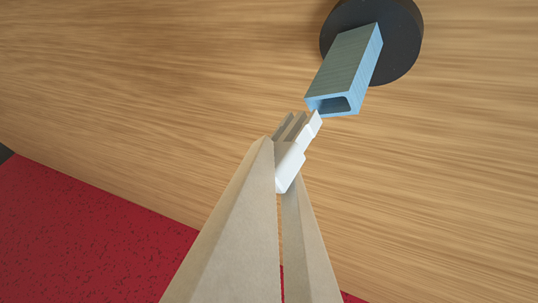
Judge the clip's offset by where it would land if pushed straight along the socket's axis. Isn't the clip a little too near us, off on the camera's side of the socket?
No
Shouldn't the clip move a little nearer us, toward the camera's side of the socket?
Yes
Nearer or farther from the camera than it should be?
farther
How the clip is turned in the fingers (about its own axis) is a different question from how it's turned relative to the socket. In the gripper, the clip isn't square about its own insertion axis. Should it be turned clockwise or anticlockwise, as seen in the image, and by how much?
anticlockwise, 7°
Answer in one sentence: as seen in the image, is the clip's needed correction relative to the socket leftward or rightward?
Its needed correction is rightward.
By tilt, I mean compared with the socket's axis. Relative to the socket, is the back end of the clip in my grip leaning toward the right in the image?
No
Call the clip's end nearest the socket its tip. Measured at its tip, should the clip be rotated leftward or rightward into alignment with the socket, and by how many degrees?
Leftward, 6°
